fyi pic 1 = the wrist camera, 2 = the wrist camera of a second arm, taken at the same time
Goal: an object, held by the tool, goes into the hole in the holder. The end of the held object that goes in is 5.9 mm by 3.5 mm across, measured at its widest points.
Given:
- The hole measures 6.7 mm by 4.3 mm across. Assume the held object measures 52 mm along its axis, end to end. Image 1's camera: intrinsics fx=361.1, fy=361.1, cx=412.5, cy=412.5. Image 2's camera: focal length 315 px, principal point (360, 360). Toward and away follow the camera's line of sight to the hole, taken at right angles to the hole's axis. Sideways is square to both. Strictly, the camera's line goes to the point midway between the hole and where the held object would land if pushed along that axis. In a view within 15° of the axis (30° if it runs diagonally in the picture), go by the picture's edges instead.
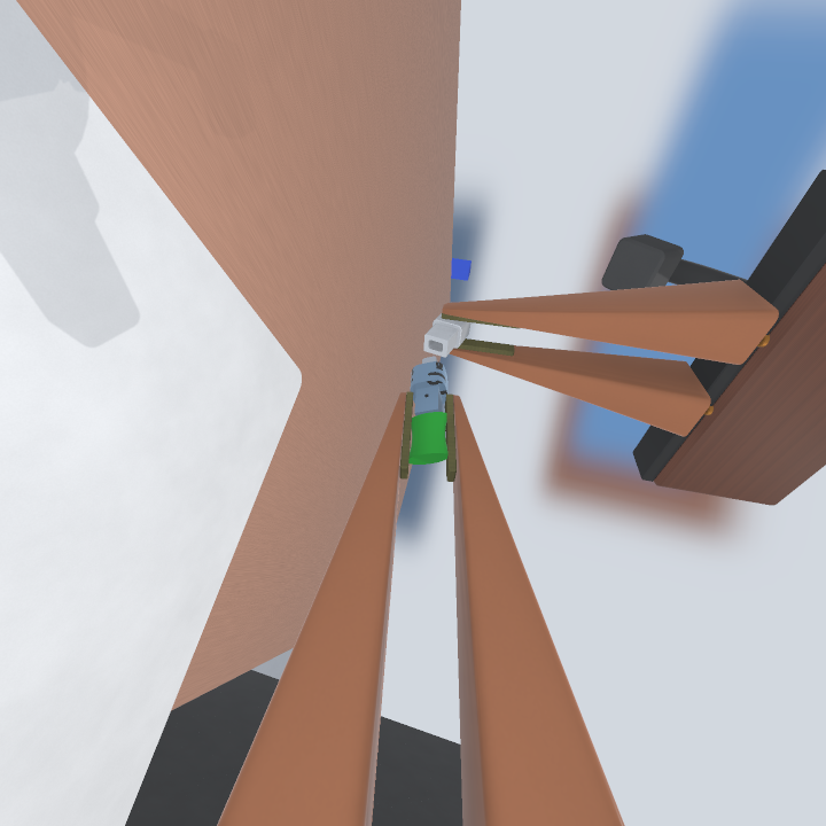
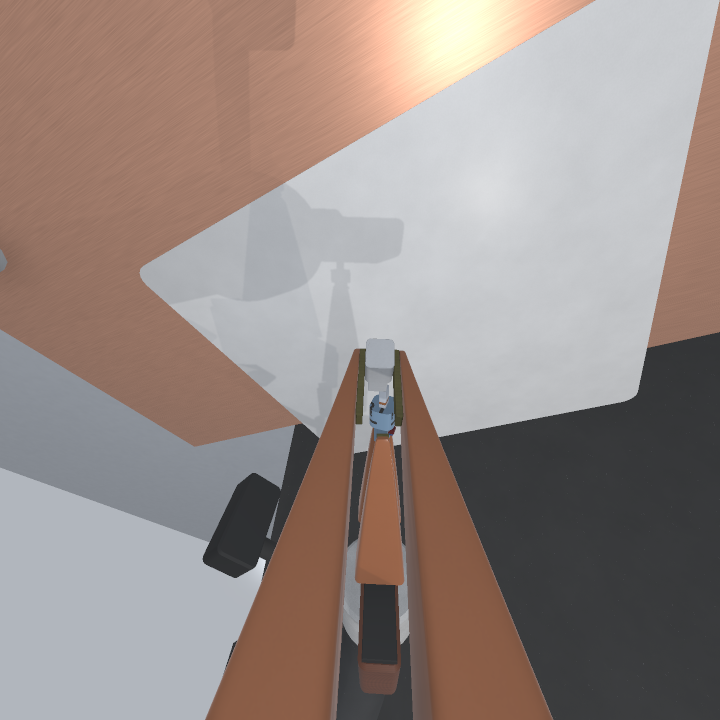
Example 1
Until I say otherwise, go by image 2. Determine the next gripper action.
Swing the object's rear end 5° to the left and 24° away from the viewer, pivoting on its tip. Turn it 18° clockwise, as seen from its rear end. Shift the object 4 mm to the left. Then guide it straight in.
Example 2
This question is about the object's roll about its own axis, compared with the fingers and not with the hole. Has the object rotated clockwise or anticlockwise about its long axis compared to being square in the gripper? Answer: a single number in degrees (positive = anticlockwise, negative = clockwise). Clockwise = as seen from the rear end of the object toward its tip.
18
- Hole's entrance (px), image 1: (435, 345)
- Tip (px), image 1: (430, 360)
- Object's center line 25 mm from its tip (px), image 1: (429, 400)
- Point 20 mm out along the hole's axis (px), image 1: (414, 369)
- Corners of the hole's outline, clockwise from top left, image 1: (428, 339), (443, 343), (442, 352), (428, 348)
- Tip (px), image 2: (384, 387)
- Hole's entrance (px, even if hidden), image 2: (377, 380)
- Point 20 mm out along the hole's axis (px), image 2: (375, 398)
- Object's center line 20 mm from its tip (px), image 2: (383, 418)
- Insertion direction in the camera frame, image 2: [0.00, -0.51, -0.86]
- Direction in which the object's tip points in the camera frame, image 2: [-0.02, -0.82, -0.57]
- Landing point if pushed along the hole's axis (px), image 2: (385, 382)
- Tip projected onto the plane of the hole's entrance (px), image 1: (435, 353)
